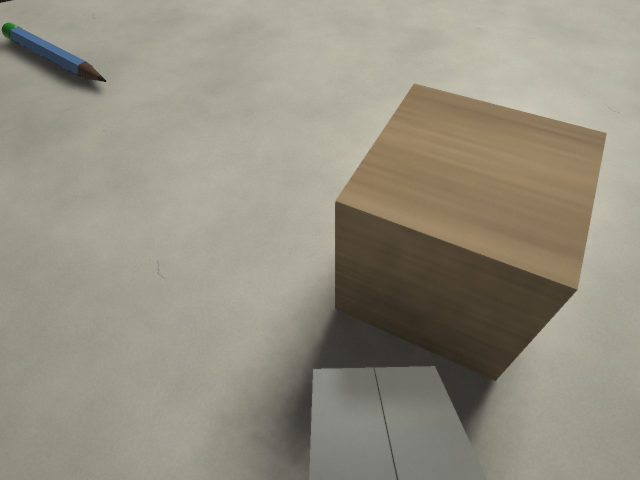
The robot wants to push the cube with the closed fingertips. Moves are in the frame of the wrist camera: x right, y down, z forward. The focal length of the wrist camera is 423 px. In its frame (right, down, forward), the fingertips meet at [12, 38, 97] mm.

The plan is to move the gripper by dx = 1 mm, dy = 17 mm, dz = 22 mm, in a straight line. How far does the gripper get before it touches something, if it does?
All the way

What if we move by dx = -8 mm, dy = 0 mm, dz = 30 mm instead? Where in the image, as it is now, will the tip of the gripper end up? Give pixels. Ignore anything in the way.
[333, 366]

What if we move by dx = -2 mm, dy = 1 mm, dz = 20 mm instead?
[358, 379]

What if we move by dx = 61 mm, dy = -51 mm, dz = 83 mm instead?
[491, 209]

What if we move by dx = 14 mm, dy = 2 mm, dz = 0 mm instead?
[434, 415]
